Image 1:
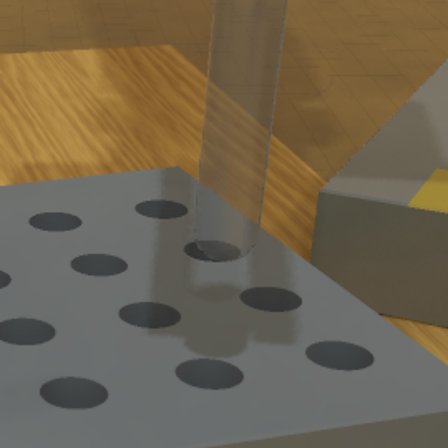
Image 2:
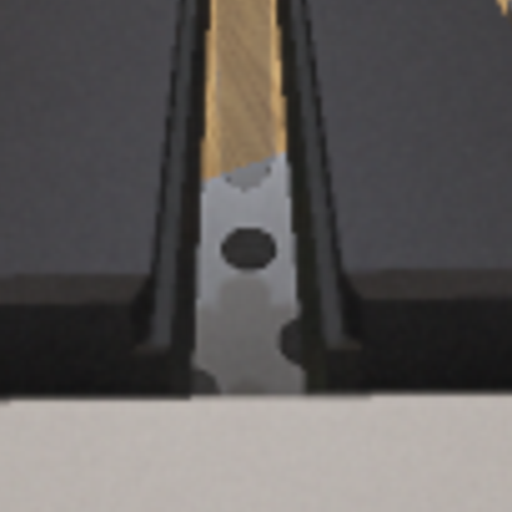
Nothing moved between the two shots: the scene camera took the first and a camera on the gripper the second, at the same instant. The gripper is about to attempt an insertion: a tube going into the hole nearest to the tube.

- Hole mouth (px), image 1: [209, 373]
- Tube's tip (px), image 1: [223, 256]
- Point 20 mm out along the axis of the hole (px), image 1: [221, 239]
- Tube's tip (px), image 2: [245, 183]
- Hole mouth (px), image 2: [249, 248]
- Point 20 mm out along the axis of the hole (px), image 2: [248, 149]
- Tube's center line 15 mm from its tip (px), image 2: [244, 94]
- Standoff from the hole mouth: 16 mm
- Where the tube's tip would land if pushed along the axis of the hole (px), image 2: [246, 264]
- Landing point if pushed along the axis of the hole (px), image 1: [213, 363]

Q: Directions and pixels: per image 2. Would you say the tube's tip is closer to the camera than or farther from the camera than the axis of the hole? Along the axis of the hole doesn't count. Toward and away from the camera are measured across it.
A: Closer

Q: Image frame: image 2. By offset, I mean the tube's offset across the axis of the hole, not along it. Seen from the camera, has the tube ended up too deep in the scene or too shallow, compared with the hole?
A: Too shallow

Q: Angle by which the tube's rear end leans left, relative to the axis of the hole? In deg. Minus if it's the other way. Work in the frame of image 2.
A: 0.3

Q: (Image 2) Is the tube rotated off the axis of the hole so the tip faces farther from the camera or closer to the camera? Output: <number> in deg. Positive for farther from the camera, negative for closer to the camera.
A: -9.5

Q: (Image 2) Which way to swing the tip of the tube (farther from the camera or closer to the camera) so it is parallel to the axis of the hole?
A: Farther
